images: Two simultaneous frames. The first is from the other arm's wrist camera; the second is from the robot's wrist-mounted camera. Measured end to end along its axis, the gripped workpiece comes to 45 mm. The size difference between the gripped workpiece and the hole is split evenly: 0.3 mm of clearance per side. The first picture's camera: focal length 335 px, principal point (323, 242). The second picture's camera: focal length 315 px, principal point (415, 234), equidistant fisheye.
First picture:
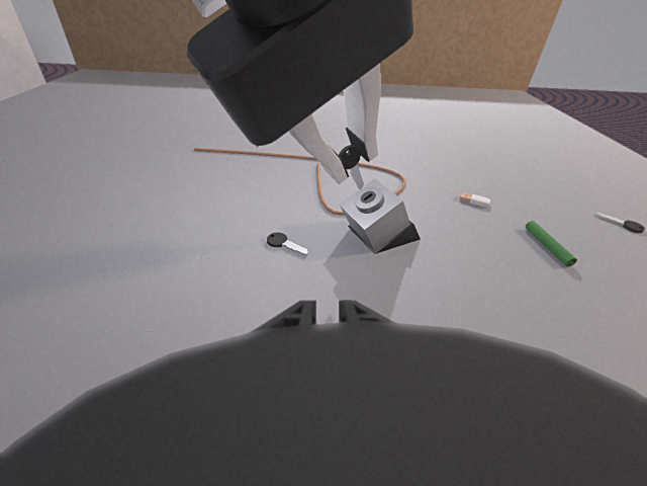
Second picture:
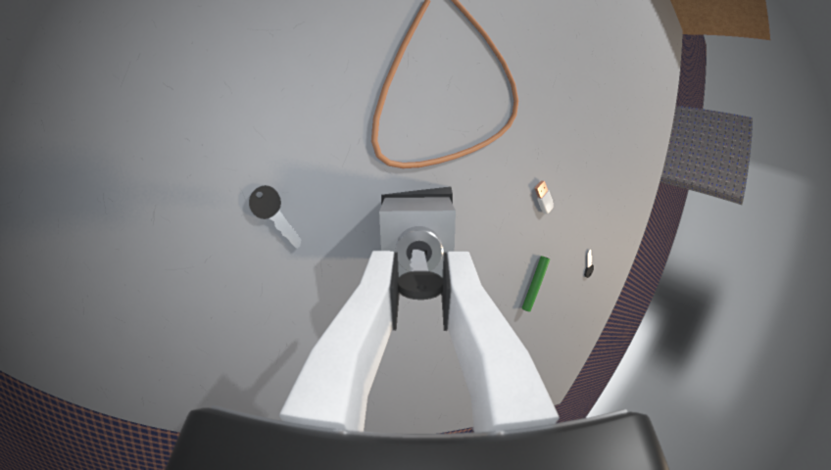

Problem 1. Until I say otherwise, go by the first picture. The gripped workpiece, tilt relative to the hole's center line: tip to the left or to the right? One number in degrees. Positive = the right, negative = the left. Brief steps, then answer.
Tip at (360, 188)
30 mm back along its center line: (351, 162)
If it were straight, that would be at (349, 163)
The difference has a component of 2.0 px to the right
At about 1.22 px/mm, that's 2.0 / 1.22 = 1.6 mm
Its rear end leans asin(1.6 / 30) = 3° that way, so its tip points to the left
=> -3

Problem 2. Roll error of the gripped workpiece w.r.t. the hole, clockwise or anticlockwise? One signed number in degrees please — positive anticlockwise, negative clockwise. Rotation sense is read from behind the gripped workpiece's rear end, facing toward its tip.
-1

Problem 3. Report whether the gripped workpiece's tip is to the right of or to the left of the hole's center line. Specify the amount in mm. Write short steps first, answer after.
Tip at (360, 188), hole at (368, 197)
Gap along the axis ≈ 10.2 mm
Pushed straight in, it lands at (363, 196)
Its miss has a component of 3.8 px to the left
Scale that way ≈ 1.11 px/mm
Offset = 3.8 / 1.11 = 3.4 mm
=> Left, 3.4 mm

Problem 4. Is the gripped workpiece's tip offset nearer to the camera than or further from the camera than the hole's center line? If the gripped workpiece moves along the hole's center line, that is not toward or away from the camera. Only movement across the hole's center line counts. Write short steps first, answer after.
The first picture: tip at (360, 188), hole at (368, 197)
The second picture: tip at (415, 252), hole at (419, 252)
Let g be the gap along the axis, d the offset away from the first picture's camera, and s the offset to the right in the first picture
s ≈ -3.4 mm
In the first picture it looks 9.9 mm out along the axis: 0.72 g + 0.69 d + 0.01 s = 9.9
In the second picture it looks -0.3 mm out along the axis: 0.38 g - 0.87 d + 0.31 s = -0.3
Solving: g = 10.3 mm, d = 3.6 mm
=> Further
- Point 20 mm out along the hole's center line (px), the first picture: (361, 181)
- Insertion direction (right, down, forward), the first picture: [0.38, 0.57, 0.73]
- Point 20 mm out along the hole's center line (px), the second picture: (419, 267)
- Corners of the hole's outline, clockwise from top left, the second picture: (410, 250), (427, 249), (427, 255), (410, 255)
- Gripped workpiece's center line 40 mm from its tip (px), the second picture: (421, 289)
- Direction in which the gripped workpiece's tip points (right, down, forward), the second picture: [-0.06, -0.34, 0.94]
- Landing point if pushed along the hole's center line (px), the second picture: (415, 245)
